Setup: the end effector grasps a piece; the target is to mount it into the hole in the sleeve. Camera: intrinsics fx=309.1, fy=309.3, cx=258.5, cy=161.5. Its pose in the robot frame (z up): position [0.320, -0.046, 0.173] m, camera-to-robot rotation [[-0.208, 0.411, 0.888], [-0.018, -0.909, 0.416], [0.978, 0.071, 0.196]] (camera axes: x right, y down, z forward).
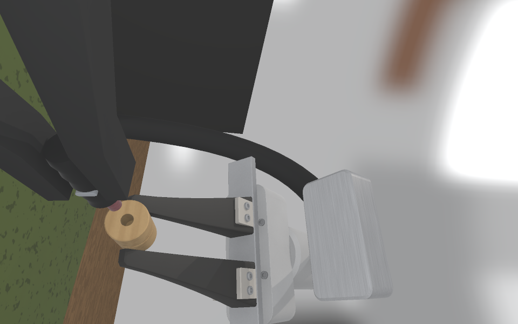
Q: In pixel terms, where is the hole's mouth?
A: [126, 219]
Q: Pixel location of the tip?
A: [115, 205]
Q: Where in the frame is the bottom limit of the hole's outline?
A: [125, 225]
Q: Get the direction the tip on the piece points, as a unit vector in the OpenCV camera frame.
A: [-0.03, 0.54, 0.84]
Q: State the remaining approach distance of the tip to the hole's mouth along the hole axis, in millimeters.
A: 22 mm
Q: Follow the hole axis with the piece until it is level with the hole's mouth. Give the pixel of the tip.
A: [128, 223]
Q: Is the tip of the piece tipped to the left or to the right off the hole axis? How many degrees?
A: Unclear from this view: somewhere between 3.0 deg left and 28.0 deg right. A closer look or another angle would help.
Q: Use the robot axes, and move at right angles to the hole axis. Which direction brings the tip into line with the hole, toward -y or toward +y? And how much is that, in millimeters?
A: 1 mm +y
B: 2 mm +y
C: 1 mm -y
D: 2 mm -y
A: B
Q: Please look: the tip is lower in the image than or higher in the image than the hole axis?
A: Lower
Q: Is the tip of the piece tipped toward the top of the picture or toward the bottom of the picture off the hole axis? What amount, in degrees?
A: Unclear from this view: probably between 12.0 deg up and 21.0 deg down. A closer look or another angle would help.
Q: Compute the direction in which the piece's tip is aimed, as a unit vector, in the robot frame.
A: [0.97, -0.14, 0.18]
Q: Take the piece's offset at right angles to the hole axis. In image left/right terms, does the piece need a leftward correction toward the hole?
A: Yes
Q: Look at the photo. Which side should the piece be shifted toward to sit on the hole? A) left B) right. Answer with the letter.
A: A
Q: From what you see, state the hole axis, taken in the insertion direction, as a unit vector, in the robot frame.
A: [1.00, -0.05, 0.05]
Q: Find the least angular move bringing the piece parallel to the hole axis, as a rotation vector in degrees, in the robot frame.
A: [0, 7, 5]
